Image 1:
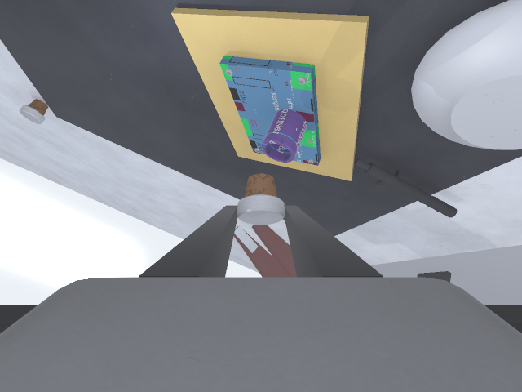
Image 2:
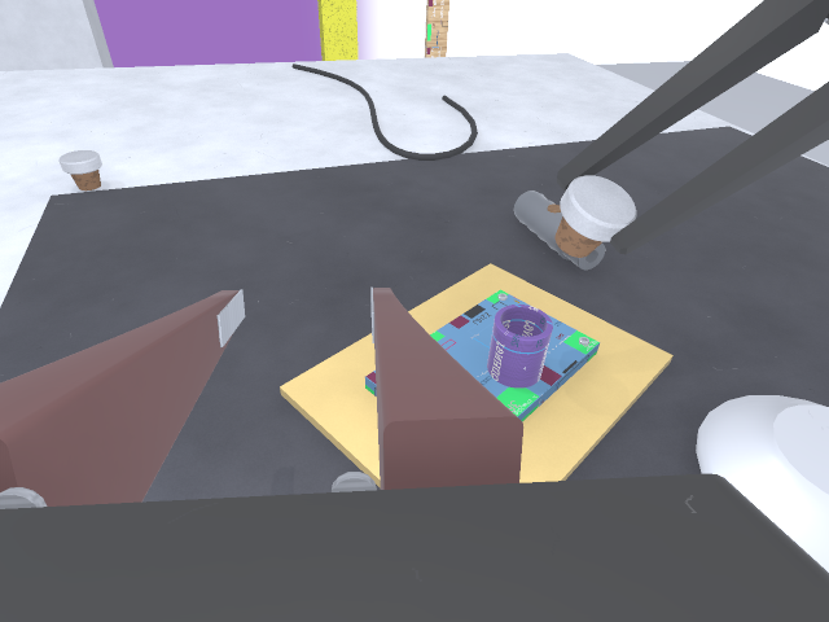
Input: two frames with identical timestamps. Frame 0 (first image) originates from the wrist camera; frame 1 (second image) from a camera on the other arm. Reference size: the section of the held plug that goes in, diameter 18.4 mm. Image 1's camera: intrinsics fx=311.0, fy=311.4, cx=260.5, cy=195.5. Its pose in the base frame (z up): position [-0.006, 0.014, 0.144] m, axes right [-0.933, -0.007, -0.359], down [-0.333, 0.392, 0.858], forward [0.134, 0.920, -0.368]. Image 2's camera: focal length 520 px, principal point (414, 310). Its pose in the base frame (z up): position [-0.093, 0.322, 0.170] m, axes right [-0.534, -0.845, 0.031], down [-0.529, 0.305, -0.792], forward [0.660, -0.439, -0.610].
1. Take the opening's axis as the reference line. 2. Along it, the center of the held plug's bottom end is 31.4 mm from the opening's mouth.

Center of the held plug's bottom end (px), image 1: (261, 179)
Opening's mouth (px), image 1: (277, 152)
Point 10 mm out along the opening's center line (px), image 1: (272, 164)
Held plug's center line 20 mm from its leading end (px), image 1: (261, 212)
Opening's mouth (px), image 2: (523, 321)
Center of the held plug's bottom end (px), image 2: (573, 242)
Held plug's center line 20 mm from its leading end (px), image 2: (599, 205)
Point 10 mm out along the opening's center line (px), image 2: (527, 301)
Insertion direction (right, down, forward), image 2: [-0.03, 0.79, 0.61]
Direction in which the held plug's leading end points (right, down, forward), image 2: [-0.22, 0.55, 0.80]
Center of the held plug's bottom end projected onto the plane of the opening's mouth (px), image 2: (557, 307)
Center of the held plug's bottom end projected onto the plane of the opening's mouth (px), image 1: (279, 136)

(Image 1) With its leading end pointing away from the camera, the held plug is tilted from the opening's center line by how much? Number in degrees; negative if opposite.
4

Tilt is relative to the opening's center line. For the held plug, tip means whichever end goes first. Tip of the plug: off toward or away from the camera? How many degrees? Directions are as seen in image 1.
Away, 4°

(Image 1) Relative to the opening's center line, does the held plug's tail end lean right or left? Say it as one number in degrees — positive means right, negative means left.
21

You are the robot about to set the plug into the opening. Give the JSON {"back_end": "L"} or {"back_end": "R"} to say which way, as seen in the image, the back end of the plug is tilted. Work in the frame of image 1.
{"back_end": "R"}

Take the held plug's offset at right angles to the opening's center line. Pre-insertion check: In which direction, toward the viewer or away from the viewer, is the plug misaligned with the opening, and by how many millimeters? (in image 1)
Toward the viewer, 18.5 mm

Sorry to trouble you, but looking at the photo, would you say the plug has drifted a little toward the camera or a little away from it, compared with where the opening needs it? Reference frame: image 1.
toward

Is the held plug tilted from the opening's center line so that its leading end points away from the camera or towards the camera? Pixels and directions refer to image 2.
Away

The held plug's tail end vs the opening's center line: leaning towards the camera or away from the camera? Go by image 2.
Towards

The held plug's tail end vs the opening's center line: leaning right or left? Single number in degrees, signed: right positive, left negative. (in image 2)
16

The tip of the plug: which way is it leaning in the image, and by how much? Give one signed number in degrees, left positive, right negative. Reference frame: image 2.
16°
